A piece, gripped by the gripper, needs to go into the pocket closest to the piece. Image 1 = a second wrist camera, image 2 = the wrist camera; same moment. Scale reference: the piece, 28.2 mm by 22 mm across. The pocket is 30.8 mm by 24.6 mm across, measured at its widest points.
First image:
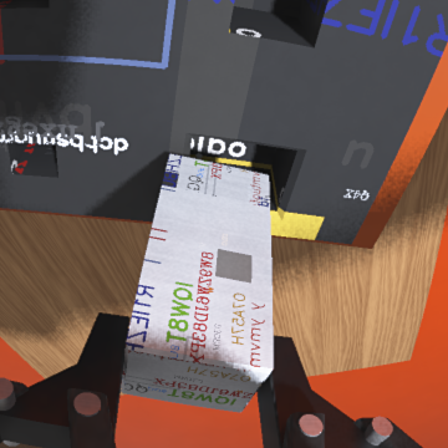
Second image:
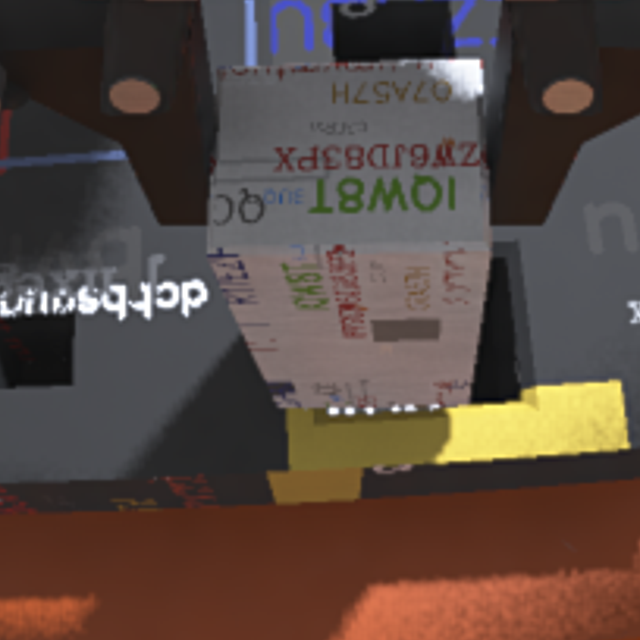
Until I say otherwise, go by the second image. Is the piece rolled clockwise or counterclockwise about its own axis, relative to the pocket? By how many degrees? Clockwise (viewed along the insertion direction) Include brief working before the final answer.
Across its tip, its midline runs from (285,339) to (460,336)
Matched to the pocket, that would run from (285,345) to (460,331)
So it's rolled about 4° clockwise
Final answer: Clockwise, 4°
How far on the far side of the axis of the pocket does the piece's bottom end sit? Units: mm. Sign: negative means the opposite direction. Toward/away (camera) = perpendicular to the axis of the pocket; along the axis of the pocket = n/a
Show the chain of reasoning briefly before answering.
The second image: tip at (373,338), pocket at (420,329)
The first image: tip at (211,192), pocket at (238,180)
Let g be the gap along the axis, d the offset away from the second image's camera, and s the offset to the right in the second image
s ≈ -6.9 mm
In the second image it looks -2.8 mm out along the axis: 0.33 g + 0.94 d + 0.06 s = -2.8
In the first image it looks 3.0 mm out along the axis: 0.62 g - 0.7 d + 0.35 s = 3.0
Solving: g = 4.2 mm, d = -4.0 mm
Final answer: -4.0
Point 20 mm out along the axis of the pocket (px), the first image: (241,226)
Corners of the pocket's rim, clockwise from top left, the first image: (192,139), (298,154), (277,215), (182,204)
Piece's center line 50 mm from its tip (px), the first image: (195,338)
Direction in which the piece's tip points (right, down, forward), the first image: [0.07, -0.74, 0.67]
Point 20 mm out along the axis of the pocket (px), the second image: (429,284)
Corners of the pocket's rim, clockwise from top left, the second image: (317,262), (508,252), (525,399), (326,411)
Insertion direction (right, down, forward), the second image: [-0.01, 0.34, 0.94]
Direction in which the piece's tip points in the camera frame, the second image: [0.06, 0.34, 0.94]
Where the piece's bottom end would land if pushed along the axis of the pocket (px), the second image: (372,347)
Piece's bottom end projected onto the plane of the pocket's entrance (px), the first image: (211,183)
